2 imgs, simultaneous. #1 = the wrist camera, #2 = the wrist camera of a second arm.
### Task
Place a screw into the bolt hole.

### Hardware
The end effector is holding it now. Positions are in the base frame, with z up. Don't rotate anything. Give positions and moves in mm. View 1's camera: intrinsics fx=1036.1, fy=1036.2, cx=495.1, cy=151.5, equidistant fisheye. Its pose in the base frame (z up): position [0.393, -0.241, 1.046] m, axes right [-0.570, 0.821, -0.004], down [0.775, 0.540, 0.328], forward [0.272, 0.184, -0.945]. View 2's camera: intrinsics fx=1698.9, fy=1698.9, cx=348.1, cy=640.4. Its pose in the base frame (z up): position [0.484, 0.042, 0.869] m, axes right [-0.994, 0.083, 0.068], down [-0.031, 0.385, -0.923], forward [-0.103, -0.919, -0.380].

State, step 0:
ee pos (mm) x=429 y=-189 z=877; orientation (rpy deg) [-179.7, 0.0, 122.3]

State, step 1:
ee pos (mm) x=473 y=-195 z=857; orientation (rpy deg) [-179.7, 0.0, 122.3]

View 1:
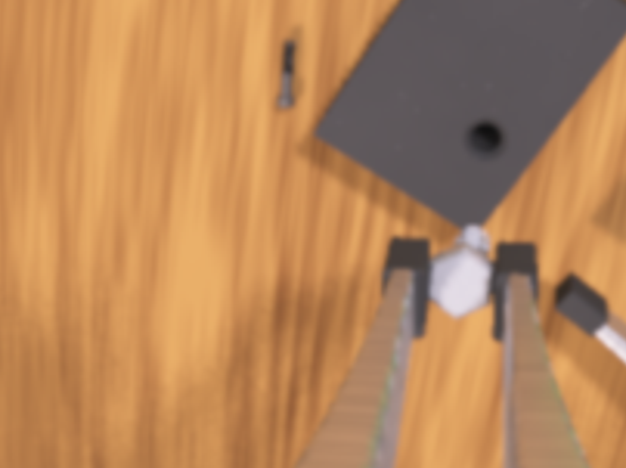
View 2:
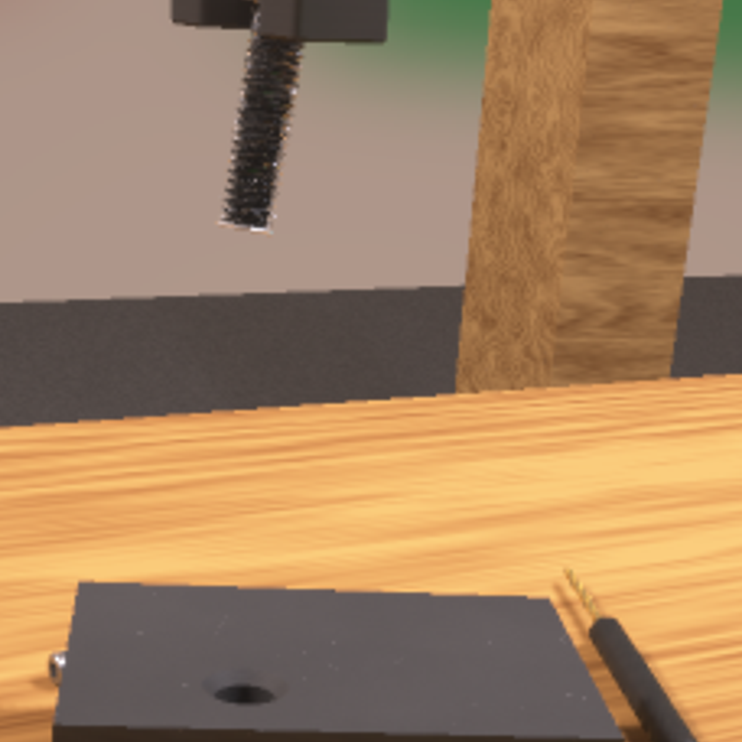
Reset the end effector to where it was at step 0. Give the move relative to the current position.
x=-44 y=6 z=20

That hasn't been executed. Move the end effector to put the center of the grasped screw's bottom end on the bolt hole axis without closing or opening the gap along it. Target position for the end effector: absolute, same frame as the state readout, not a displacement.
x=470 y=-195 z=857
